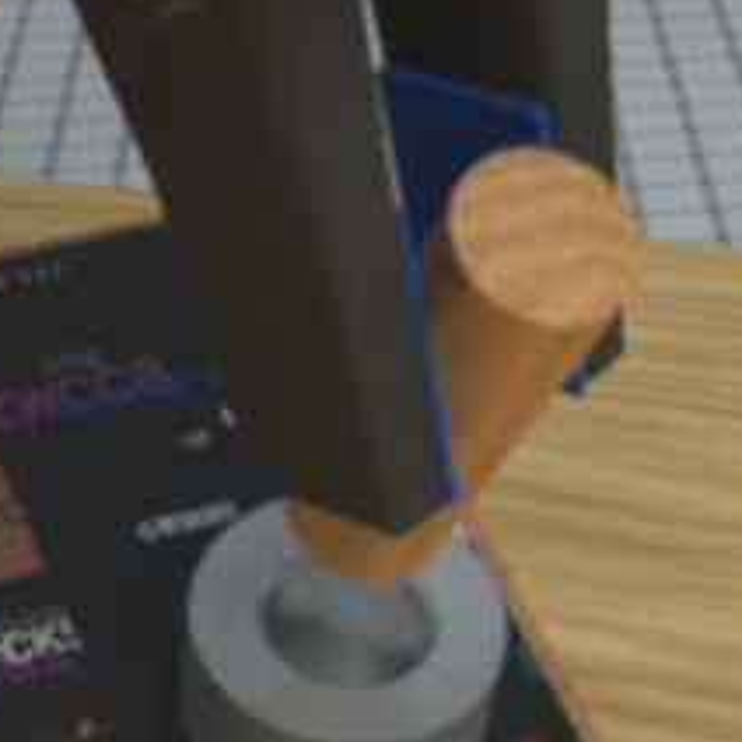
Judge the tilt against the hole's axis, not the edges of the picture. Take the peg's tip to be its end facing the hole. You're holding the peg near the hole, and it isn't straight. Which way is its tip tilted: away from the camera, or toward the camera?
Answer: away

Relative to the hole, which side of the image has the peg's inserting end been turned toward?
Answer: Left

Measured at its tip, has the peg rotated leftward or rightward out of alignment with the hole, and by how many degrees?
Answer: Leftward, 12°

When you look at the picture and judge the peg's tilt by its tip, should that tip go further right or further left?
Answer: The tip should go further right.
